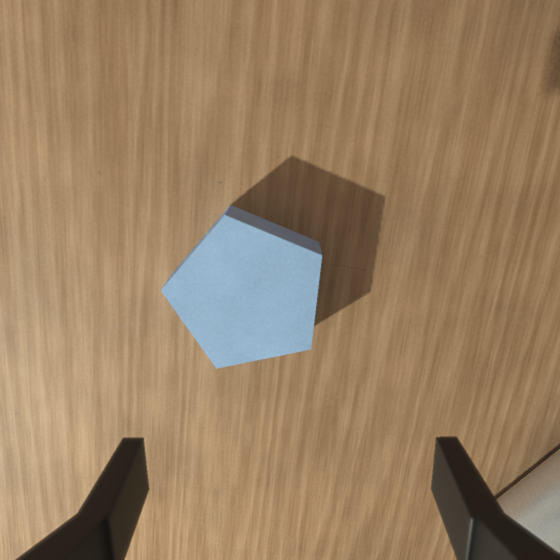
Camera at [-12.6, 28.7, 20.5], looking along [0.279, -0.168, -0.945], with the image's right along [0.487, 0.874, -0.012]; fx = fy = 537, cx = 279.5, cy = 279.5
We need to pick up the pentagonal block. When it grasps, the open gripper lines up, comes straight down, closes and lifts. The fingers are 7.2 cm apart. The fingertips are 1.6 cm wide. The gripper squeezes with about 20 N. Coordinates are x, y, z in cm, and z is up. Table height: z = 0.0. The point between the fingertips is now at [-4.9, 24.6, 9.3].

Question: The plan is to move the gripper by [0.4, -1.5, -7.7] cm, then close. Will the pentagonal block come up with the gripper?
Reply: Yes
